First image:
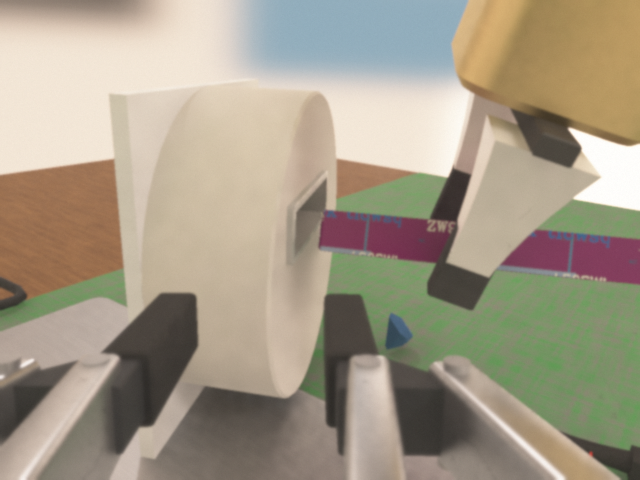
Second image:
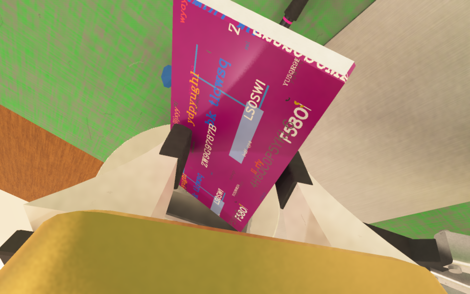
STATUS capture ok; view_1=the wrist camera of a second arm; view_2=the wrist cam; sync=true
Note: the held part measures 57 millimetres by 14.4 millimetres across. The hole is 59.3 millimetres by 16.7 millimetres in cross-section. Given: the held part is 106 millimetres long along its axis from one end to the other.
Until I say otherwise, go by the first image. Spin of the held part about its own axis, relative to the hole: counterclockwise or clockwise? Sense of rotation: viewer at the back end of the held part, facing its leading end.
Clockwise
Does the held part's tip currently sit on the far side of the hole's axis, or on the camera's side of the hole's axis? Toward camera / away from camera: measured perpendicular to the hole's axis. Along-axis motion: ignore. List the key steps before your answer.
The first image: leading end at [331, 234], hole at [312, 212]
The second image: leading end at [210, 196], hole at [203, 213]
Let g be the gap along the axis, d the offset away from the first image's camera, and s the offset downward in the first image
s ≈ 7.9 mm
In the first image it looks 8.1 mm out along the axis: 0.98 g + 0.19 d = 8.1
In the second image it looks 0.7 mm across the axis (right is positive): -0.94 d + 0.34 s = 0.7
Solving: g = 7.9 mm, d = 2.1 mm
Answer: Far side
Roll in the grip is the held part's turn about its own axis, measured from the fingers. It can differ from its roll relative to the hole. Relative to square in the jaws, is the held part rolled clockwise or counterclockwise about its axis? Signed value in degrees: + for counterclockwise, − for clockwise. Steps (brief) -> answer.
Across its leading end, its midline runs from [329, 249] to [332, 218]
Square in the fingers, that would run from [330, 247] to [331, 220]
So it's rolled about 30° clockwise
Answer: -30
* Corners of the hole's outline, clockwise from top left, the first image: [327, 176], [325, 212], [294, 257], [295, 212]
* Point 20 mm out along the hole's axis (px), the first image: [362, 217]
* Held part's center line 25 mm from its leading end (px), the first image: [393, 240]
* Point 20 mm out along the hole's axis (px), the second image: [208, 198]
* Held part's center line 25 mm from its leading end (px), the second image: [216, 175]
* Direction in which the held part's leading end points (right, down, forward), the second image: [-0.23, 0.64, 0.73]
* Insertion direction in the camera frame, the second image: [-0.23, 0.64, 0.73]
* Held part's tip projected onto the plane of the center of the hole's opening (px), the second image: [208, 202]
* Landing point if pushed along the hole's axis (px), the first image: [311, 232]
